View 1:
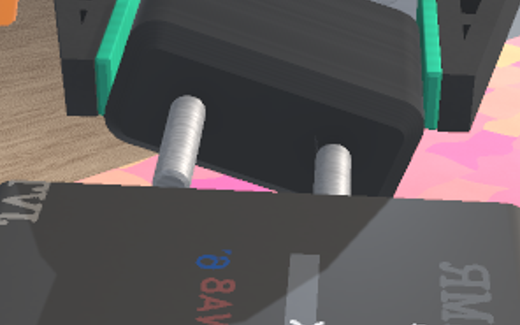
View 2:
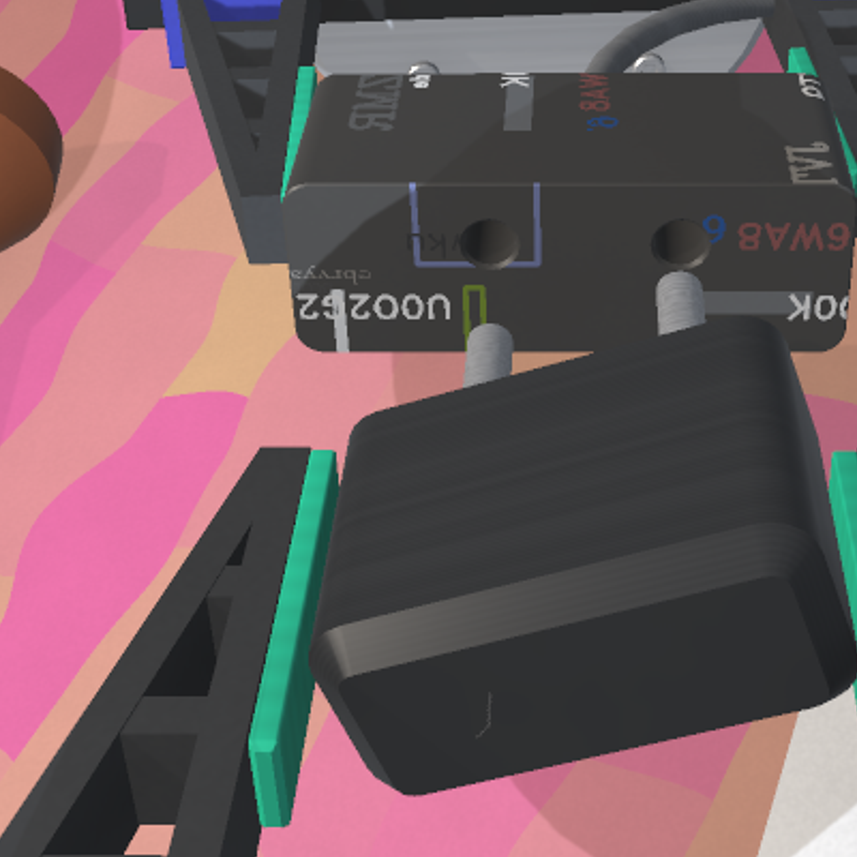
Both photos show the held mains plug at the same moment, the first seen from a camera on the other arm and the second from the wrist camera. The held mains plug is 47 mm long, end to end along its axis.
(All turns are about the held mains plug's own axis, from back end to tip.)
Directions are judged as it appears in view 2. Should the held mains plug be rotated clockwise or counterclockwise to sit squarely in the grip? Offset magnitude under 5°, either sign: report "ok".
clockwise
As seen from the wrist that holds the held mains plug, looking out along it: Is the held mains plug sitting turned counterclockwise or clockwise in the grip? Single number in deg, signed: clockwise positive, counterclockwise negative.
-18
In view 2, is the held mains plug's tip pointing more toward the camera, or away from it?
away
